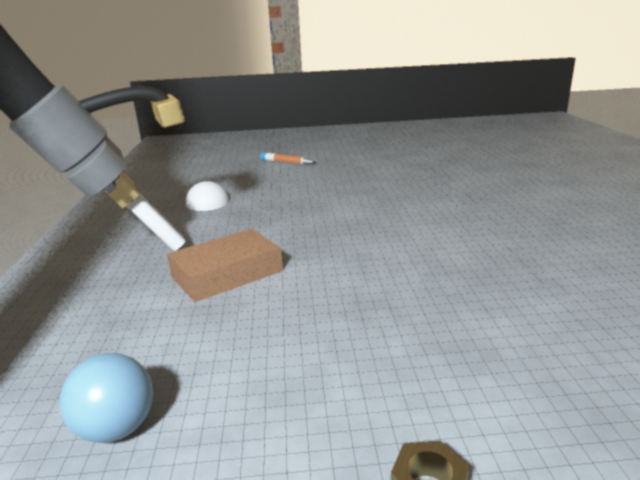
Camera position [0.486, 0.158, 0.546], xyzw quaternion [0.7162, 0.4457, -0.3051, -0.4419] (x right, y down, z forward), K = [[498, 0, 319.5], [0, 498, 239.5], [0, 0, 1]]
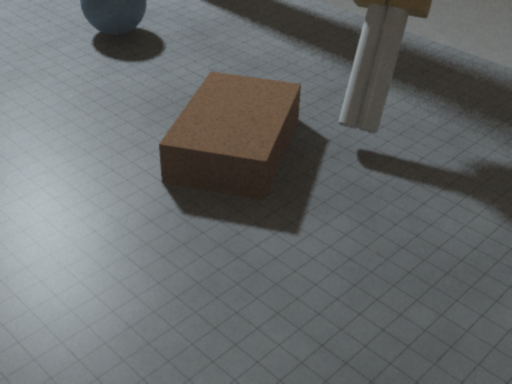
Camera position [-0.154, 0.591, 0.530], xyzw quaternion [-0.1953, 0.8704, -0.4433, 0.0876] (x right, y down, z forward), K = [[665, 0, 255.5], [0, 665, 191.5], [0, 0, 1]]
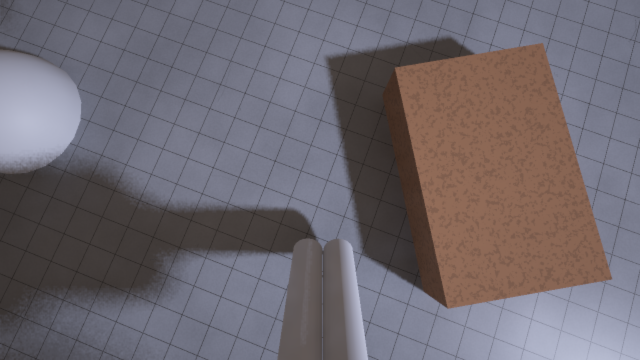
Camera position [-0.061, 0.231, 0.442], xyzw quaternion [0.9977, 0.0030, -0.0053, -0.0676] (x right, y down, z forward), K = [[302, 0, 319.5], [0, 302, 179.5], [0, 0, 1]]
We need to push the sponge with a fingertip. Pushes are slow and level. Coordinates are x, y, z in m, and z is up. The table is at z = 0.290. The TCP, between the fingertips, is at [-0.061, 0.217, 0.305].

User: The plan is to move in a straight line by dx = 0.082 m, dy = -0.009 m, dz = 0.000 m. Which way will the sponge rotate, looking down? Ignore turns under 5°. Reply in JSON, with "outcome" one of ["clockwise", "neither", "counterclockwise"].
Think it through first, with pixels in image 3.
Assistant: The push goes from [322, 253] to [511, 277].
In image 3, it goes mostly right.
The center of mass is at [480, 173].
The push's line passes below the center of mass.
Pushing right, below the center of mass, turns it counterclockwise.
Answer: {"outcome": "counterclockwise"}
